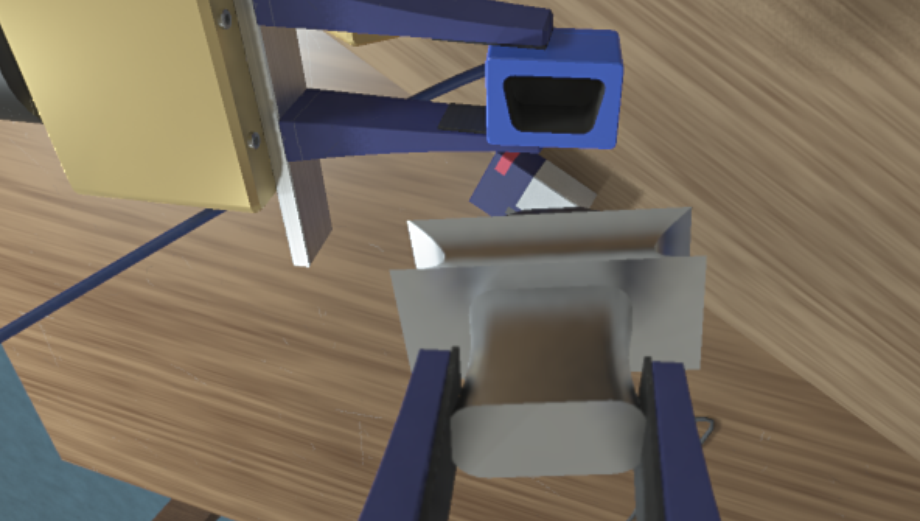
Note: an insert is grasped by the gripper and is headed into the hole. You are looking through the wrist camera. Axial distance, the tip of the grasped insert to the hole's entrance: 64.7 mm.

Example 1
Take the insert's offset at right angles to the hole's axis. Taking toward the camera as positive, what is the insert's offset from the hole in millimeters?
6.3 mm

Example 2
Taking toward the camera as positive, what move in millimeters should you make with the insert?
-6.3 mm

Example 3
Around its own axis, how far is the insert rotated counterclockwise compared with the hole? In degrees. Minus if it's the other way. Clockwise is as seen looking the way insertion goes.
6

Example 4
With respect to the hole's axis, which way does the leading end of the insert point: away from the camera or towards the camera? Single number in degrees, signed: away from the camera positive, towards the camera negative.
6

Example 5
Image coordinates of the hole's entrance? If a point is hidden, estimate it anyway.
(553, 105)

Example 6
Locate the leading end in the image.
(554, 223)

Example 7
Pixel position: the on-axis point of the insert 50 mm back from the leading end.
(548, 389)

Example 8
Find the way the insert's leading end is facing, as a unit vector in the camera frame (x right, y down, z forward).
[0.02, -0.57, 0.82]

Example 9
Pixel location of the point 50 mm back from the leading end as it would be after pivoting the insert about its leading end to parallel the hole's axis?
(551, 417)
